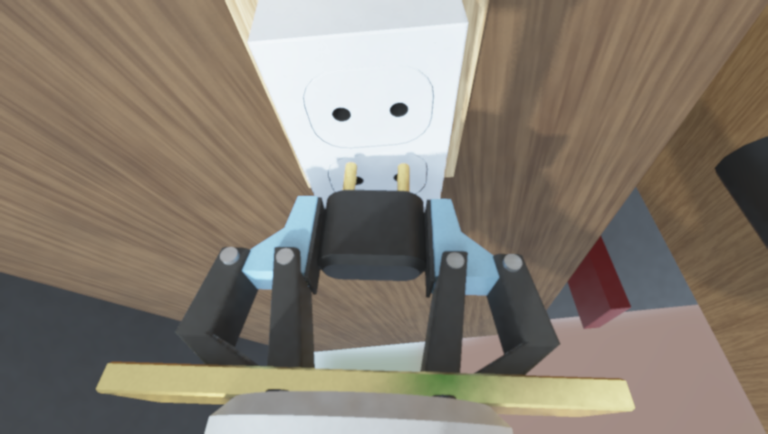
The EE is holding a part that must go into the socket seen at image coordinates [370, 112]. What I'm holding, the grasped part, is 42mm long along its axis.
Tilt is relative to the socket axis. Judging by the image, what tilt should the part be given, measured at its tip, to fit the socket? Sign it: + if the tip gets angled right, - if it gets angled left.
-5°

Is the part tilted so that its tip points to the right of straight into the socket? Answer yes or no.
yes

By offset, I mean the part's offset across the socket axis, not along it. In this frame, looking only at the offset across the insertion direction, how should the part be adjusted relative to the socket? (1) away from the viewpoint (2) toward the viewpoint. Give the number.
2

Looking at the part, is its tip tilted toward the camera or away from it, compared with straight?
away

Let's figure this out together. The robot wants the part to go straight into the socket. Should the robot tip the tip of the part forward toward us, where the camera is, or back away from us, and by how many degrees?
Forward toward us, 4 degrees.

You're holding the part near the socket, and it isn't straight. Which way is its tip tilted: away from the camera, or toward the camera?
away

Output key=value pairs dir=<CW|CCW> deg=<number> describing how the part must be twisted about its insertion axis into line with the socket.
dir=CCW deg=3

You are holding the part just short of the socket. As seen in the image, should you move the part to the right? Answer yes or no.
No

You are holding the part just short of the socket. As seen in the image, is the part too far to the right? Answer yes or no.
Yes
